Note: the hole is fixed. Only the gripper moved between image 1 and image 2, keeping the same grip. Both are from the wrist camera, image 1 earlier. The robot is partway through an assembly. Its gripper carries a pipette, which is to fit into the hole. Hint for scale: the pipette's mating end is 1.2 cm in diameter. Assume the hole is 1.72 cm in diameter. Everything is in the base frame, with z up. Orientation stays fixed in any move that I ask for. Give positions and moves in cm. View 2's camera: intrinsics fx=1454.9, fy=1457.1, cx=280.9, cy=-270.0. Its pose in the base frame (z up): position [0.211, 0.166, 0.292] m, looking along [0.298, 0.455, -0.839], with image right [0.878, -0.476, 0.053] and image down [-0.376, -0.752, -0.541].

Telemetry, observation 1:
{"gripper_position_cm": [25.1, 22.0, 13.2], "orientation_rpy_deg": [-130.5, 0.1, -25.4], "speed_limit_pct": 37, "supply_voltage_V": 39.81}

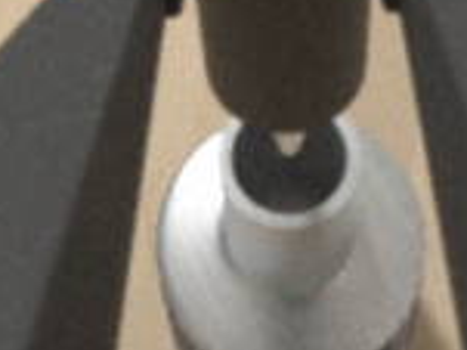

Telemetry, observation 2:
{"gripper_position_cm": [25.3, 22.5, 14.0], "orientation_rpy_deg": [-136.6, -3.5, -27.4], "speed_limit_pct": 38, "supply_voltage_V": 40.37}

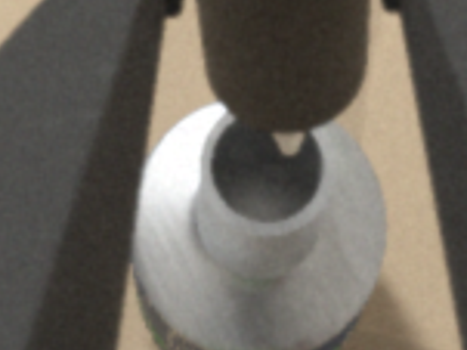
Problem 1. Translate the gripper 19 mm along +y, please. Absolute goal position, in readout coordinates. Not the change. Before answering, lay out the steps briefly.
Now at [25.3, 22.5, 14.0]
Move by [0.0, 1.9, 0.0]
x: 25.3 + 0.0 = 25.3
y: 22.5 + 1.9 = 24.4
z: 14.0 + 0.0 = 14.0
Answer: [25.3, 24.4, 14.0]
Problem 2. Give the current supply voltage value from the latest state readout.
40.37 V
